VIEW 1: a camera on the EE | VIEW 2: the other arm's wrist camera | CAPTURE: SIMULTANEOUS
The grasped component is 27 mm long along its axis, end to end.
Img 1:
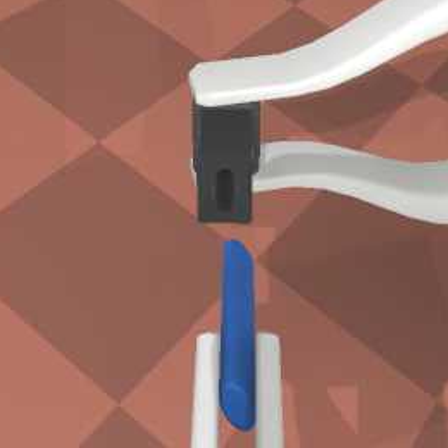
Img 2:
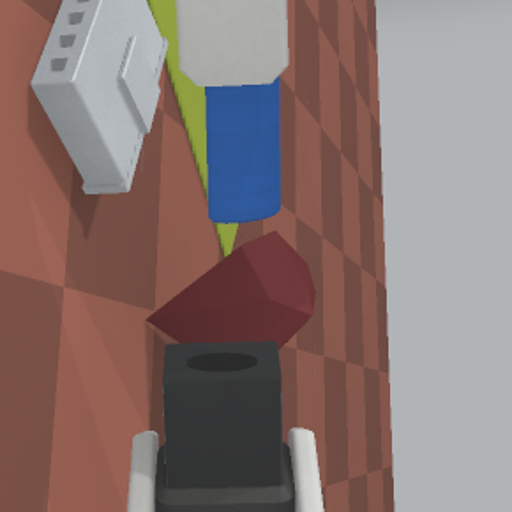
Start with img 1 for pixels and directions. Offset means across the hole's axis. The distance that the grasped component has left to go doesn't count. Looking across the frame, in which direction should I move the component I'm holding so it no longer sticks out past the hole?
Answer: To the left.
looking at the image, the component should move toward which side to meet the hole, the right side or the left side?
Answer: the left side
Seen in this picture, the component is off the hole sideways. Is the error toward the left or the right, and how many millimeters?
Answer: Toward the right, 2 mm
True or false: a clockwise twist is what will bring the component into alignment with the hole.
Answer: True
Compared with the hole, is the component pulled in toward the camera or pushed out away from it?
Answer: Pulled in
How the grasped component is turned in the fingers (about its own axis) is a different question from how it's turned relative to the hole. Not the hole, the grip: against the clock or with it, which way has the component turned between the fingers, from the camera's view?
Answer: against
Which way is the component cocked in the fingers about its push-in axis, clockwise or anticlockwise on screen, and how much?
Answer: anticlockwise, 18°
